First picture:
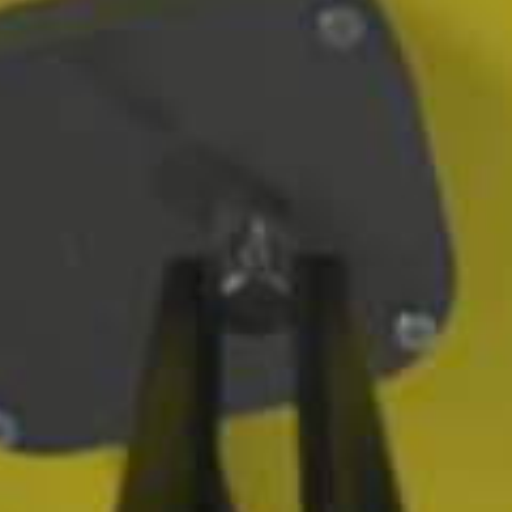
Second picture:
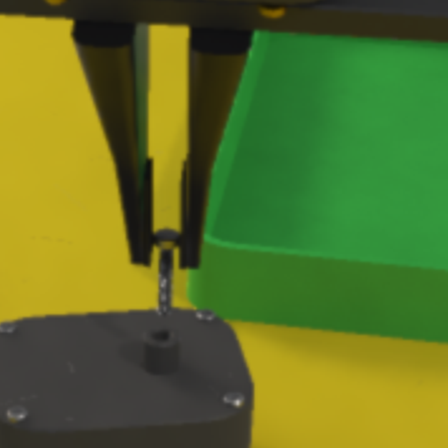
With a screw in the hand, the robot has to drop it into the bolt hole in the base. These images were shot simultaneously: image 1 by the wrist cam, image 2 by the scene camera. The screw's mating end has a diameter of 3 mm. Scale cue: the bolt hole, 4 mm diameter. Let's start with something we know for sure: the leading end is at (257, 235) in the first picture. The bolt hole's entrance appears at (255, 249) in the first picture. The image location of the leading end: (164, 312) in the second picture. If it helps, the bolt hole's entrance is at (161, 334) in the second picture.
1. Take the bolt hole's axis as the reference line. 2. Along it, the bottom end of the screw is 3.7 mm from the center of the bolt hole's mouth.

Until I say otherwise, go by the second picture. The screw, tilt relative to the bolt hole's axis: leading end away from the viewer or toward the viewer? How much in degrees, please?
Toward, 3°
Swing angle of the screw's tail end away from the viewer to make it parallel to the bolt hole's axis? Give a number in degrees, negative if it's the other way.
-3
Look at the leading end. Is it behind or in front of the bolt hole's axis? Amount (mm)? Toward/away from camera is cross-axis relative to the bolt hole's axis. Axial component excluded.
Behind, 2.8 mm
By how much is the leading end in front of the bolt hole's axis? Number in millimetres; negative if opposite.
-2.8
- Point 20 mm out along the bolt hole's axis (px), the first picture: (253, 345)
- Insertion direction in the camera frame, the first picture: [0.00, -0.26, 0.97]
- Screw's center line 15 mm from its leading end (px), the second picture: (166, 246)
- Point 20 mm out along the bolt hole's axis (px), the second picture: (163, 249)
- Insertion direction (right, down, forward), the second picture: [-0.01, 0.81, 0.59]
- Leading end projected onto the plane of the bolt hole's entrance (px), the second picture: (164, 327)
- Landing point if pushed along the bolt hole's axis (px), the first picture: (258, 220)
